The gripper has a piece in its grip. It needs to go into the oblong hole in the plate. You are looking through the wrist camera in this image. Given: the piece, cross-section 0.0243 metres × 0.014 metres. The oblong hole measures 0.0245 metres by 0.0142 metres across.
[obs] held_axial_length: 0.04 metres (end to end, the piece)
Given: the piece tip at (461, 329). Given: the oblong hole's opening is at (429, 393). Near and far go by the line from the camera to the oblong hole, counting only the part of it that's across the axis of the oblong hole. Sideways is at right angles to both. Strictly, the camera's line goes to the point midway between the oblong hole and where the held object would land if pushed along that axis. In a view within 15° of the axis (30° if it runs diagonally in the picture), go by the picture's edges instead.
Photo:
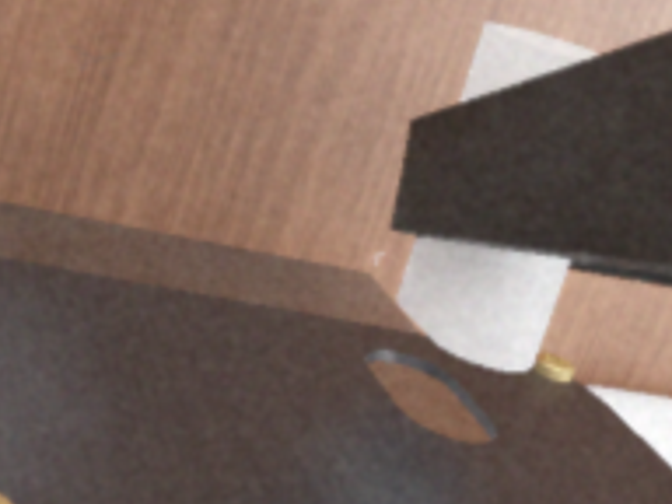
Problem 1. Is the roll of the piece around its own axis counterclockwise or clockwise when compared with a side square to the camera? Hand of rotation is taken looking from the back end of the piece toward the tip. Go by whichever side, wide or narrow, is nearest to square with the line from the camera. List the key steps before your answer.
Across its tip, its midline runs from (415, 322) to (507, 336)
Square to the camera, that would run from (411, 312) to (513, 347)
So it's rolled about 32° counterclockwise
So: counterclockwise

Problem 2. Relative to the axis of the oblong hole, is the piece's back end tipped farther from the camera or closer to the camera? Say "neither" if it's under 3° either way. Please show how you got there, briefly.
If it were straight, the piece would be seen about 71° from end-on
It's seen about 72° from end-on
Its back end leans 72 - 71 = 1° farther from the camera, so its tip points closer to the camera
So: neither

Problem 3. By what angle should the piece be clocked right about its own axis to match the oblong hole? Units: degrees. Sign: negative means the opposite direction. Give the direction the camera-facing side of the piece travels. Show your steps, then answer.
Across its tip, its midline runs from (415, 322) to (507, 336)
Matched to the oblong hole, that would run from (415, 322) to (507, 336)
So it's rolled about 0°
So: 0

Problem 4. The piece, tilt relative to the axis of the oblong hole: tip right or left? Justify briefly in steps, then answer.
Tip at (461, 329)
30 mm back along its center line: (532, 119)
If it were straight, that would be at (542, 123)
The difference has a component of 10.7 px left
At about 8.09 px/mm, that's 10.7 / 8.09 = 1.3 mm
Its back end leans asin(1.3 / 30) = 2° that way, so its tip points right
So: right
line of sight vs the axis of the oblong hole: 68°
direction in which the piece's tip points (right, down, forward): [-0.23, 0.94, 0.27]
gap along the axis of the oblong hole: 10.6 mm
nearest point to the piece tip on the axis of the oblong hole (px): (455, 326)
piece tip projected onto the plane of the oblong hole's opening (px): (435, 397)
